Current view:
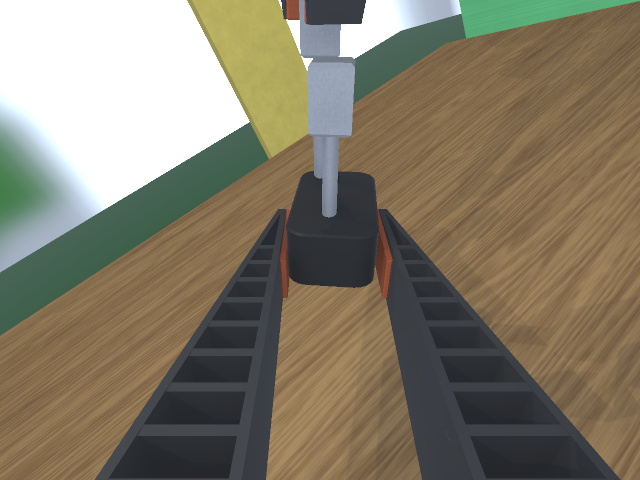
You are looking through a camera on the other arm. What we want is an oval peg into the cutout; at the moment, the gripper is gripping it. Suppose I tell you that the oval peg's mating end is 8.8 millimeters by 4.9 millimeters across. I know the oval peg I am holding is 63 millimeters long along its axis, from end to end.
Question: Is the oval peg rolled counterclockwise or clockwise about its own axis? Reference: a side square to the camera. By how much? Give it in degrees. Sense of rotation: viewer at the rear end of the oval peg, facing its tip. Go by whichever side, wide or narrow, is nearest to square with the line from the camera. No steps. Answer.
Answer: Clockwise, 1.6°
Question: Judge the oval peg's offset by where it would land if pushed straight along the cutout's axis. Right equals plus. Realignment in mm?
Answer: 5.3 mm
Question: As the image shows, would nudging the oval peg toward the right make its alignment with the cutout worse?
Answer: No
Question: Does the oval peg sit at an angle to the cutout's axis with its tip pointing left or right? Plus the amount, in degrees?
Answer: 0.0°
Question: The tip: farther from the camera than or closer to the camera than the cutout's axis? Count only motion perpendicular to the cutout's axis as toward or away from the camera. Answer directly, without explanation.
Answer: Farther
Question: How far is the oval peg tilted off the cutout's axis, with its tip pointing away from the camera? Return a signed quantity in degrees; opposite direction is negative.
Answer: 5.3
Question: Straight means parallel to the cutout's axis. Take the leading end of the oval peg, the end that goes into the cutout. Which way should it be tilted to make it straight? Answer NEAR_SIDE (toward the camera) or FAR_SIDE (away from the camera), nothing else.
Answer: NEAR_SIDE
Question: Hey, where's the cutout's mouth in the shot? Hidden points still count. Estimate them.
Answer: (333, 178)
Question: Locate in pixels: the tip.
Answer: (320, 172)
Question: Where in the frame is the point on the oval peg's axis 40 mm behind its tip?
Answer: (320, 65)
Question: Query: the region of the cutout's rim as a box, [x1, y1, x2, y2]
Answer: [326, 174, 340, 183]
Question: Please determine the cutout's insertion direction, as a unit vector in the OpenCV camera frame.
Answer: [0.00, 0.83, 0.55]
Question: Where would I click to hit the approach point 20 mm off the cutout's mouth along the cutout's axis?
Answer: (334, 128)
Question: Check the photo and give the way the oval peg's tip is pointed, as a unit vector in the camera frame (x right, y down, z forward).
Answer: [0.00, 0.78, 0.63]
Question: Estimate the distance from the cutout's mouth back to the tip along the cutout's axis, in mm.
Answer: 1.4 mm
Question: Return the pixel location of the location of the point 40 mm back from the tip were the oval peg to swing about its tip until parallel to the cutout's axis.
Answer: (320, 62)
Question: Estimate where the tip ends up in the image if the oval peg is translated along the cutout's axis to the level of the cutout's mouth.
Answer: (320, 176)
